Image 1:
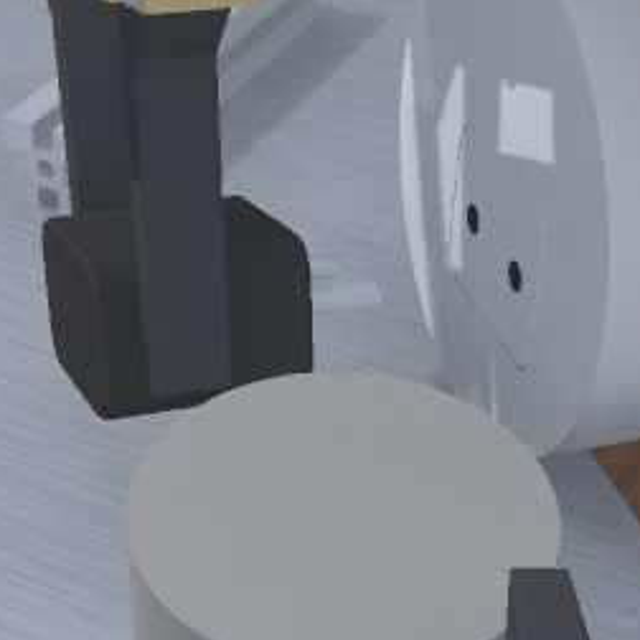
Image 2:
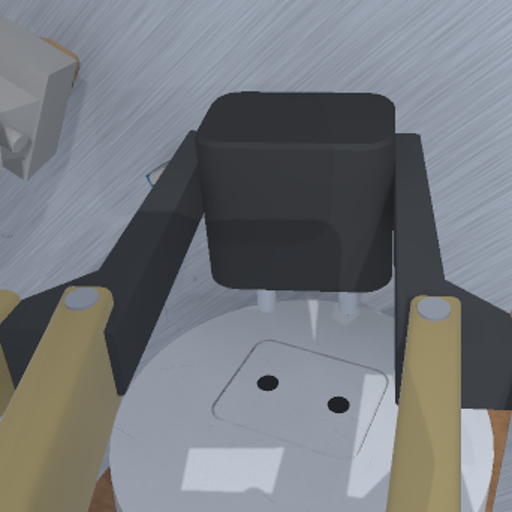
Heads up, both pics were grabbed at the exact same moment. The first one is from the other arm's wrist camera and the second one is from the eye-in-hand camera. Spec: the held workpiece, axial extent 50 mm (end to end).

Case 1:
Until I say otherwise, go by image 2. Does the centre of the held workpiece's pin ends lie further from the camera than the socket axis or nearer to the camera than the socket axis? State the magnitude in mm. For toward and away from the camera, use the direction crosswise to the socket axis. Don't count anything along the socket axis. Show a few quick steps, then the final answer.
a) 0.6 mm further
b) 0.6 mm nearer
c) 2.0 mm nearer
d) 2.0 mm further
Image 2: tip at (307, 308), socket at (302, 393)
Image 1: tip at (357, 278), socket at (493, 247)
Let g be the gap along the axis, d the offset away from image 2's camera, and s the offset to the right in image 2
s ≈ 0.9 mm
In image 2 it looks 18.9 mm out along the axis: 0.71 g + 0.71 d = 18.9
In image 1 it looks 1.8 mm across the axis (down is positive): 0.98 d - 0.2 s = 1.8
Solving: g = 24.6 mm, d = 2.0 mm
Answer: d
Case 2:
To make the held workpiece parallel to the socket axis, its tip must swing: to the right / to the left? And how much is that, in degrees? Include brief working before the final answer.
Tip at (307, 308)
30 mm back along its center line: (302, 199)
If it were straight, that would be at (309, 198)
The difference has a component of 6.8 px to the left
At about 4.64 px/mm, that's 6.8 / 4.64 = 1.5 mm
Its back end leans asin(1.5 / 30) = 3° that way, so its tip points to the right
Answer: left, 3°
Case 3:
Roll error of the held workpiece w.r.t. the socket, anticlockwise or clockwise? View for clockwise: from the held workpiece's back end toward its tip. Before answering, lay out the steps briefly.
Across its tip, its midline runs from (258, 307) to (356, 310)
Matched to the socket, that would run from (263, 298) to (354, 319)
So it's rolled about 17° anticlockwise
Answer: anticlockwise
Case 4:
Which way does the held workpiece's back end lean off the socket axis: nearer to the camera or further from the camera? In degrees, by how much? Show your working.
Tip at (307, 308)
30 mm back along its center line: (302, 199)
If it were straight, that would be at (309, 198)
The difference has a component of 1.6 px nearer to the camera
At about 2.33 px/mm, that's 1.6 / 2.33 = 0.7 mm
Its back end leans asin(0.7 / 30) = 1° that way, so its tip points further from the camera
Answer: nearer, 1°
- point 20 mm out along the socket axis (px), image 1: (384, 263)
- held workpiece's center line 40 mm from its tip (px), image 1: (129, 309)
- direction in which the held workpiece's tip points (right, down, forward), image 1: [0.95, -0.18, 0.27]
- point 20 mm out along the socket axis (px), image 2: (303, 330)
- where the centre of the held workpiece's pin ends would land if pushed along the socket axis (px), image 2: (306, 387)
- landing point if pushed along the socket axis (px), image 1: (491, 257)
